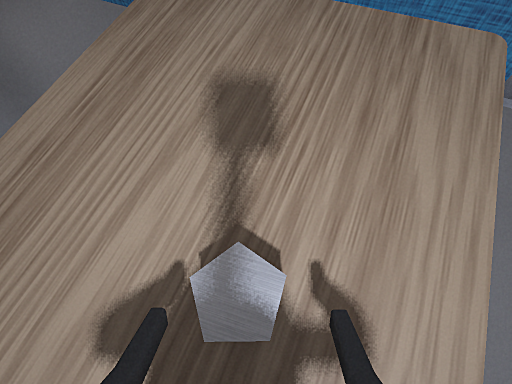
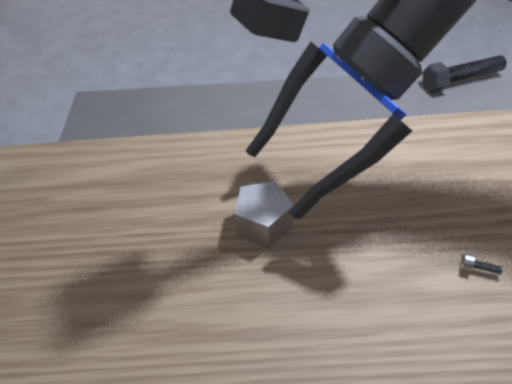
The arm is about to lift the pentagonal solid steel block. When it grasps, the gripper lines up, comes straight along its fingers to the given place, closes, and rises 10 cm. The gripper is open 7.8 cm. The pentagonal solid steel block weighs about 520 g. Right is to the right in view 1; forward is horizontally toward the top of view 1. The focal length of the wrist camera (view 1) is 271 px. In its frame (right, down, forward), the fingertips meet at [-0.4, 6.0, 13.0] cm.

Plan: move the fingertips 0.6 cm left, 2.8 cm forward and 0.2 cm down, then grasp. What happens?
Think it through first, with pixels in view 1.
Open fingertips: [164, 260] and [312, 260]
Their height above the table: 4.6 cm
Way in: clear.
Between the pads: nothing. They close 1.1 cm short of it.
Answer: The fingers miss it, and close on air.

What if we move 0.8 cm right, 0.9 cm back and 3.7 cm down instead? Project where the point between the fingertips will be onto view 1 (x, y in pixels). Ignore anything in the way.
[265, 336]
